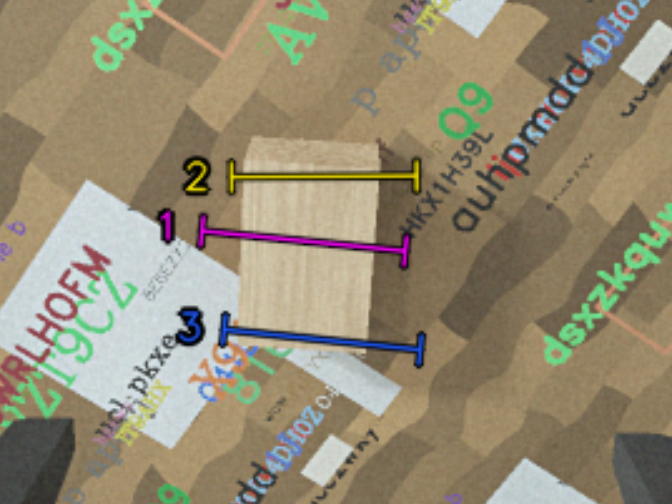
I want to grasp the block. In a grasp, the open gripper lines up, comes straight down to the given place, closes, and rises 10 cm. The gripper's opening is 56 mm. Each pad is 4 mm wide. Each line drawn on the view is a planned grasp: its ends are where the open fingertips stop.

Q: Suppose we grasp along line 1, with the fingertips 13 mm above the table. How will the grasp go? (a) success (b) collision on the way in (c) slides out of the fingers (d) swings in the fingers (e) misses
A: a
